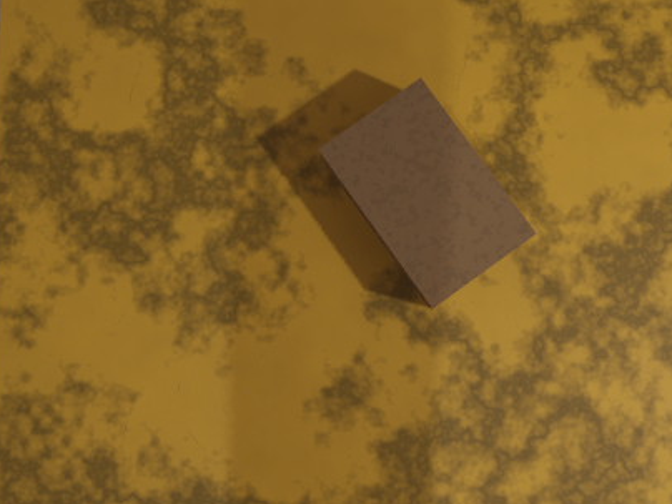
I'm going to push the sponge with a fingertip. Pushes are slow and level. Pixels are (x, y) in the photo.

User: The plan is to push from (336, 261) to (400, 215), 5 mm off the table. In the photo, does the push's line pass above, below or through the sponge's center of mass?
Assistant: Through it

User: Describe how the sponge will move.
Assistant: It slides along with almost no turn.
